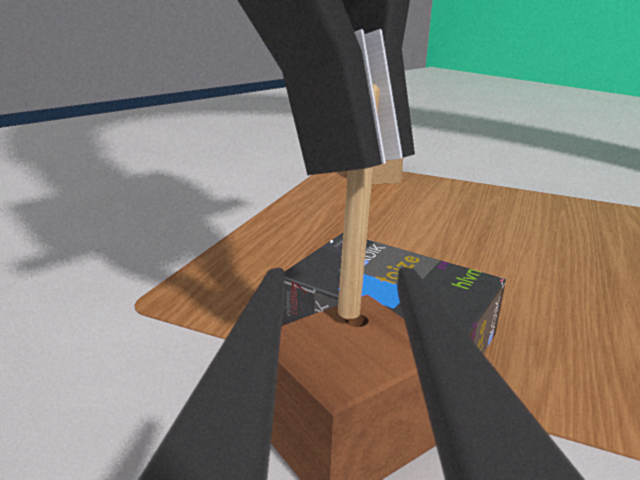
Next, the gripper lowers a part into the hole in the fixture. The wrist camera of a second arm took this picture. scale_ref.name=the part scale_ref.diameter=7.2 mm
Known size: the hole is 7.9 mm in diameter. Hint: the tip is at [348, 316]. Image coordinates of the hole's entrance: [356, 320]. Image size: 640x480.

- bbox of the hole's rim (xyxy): [344, 313, 368, 327]
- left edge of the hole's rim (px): [344, 319]
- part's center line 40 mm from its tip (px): [357, 201]
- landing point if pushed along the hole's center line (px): [348, 321]
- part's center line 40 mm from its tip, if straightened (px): [355, 202]
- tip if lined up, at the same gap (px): [357, 314]
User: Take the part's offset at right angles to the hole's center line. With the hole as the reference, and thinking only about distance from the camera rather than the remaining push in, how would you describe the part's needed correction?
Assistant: Further from the camera
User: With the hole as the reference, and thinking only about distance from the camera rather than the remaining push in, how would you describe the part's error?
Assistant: Closer to the camera than the target
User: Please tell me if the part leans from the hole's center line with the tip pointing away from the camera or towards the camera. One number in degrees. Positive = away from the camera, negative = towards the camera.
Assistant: -1
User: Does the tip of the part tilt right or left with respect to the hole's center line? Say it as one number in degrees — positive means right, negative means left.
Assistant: -1
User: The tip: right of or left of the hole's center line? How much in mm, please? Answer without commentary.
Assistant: left, 2.8 mm
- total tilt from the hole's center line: 2°
